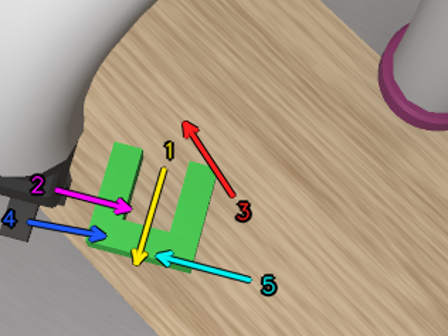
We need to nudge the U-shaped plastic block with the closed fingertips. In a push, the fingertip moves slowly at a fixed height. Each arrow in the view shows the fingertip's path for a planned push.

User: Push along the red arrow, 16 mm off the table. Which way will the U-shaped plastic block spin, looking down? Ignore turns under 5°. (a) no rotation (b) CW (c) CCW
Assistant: c
